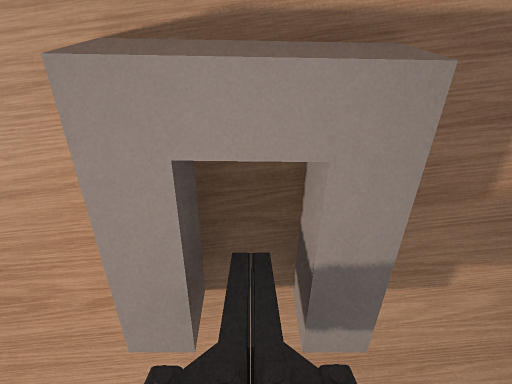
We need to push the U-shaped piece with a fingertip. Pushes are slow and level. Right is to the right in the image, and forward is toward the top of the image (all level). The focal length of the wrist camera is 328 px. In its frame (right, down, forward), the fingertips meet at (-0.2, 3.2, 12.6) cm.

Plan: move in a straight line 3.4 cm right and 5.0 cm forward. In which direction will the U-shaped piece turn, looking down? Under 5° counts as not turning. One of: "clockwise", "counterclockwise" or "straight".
counterclockwise

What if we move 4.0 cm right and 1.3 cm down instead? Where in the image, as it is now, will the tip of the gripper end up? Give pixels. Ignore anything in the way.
(347, 252)
